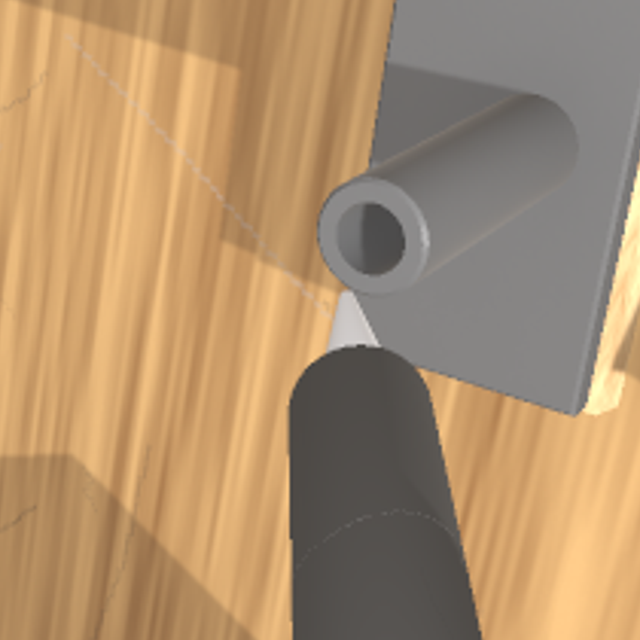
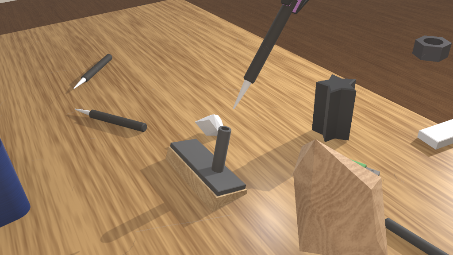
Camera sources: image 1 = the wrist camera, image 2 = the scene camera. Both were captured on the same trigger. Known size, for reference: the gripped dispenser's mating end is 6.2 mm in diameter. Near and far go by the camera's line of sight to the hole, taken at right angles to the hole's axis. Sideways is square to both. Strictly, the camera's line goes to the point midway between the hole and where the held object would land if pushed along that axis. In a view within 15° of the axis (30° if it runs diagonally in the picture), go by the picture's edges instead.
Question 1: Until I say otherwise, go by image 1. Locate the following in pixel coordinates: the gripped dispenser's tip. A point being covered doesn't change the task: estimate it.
[347, 298]

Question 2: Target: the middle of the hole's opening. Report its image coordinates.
[370, 239]

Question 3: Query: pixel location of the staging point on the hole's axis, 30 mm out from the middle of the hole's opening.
[203, 337]

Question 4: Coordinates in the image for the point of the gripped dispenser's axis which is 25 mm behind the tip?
[359, 406]

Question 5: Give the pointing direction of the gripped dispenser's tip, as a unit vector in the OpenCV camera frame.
[0.00, -0.35, 0.94]

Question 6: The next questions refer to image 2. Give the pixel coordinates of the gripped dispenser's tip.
[233, 109]

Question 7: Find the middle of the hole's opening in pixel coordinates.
[225, 128]

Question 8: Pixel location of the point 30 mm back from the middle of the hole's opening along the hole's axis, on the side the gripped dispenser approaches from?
[231, 94]

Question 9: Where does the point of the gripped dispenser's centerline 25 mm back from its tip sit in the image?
[247, 81]

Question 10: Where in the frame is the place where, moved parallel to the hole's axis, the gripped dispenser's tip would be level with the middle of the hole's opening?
[229, 127]

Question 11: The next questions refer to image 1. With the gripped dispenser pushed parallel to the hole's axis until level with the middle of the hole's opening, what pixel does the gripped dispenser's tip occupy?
[429, 246]

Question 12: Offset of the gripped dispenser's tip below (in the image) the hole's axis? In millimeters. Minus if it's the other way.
3.2

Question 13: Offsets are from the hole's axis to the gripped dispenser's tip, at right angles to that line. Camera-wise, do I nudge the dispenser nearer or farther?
farther

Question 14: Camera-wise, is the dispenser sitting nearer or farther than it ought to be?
nearer

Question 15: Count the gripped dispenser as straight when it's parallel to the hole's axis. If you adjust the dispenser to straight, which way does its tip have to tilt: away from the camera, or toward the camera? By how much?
Toward the camera, 23 degrees

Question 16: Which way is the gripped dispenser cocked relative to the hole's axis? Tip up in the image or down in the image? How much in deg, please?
15° up

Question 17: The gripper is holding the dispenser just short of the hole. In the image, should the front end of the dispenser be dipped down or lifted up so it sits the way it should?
down
